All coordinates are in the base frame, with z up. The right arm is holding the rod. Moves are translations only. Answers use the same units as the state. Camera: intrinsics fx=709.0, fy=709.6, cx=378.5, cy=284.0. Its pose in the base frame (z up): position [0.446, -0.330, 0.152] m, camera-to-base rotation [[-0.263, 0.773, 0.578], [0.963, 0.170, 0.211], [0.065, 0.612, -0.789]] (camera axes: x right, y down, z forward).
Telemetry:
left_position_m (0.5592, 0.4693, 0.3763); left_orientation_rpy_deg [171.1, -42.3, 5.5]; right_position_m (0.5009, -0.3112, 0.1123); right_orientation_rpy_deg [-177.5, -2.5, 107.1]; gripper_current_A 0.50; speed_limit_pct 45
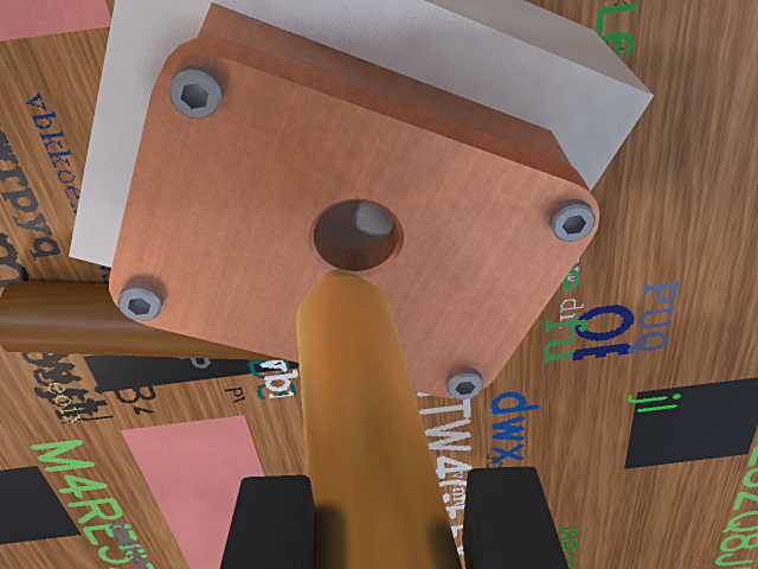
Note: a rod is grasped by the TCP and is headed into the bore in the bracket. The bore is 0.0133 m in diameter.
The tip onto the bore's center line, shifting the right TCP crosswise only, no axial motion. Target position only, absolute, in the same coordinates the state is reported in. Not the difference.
(0.4994, -0.3085, 0.1123)
